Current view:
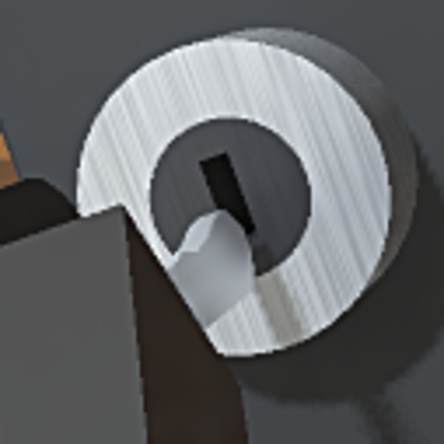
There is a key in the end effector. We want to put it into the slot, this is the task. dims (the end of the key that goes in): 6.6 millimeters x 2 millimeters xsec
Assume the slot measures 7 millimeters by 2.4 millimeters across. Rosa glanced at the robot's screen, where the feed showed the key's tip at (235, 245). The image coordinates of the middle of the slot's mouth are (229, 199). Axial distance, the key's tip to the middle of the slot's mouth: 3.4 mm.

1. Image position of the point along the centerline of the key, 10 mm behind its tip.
(201, 269)
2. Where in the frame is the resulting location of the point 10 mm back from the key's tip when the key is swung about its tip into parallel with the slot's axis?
(201, 268)
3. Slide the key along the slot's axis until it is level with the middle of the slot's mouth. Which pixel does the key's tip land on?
(246, 238)
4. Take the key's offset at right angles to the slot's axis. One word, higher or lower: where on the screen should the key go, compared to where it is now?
higher
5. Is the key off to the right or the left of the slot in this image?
The right
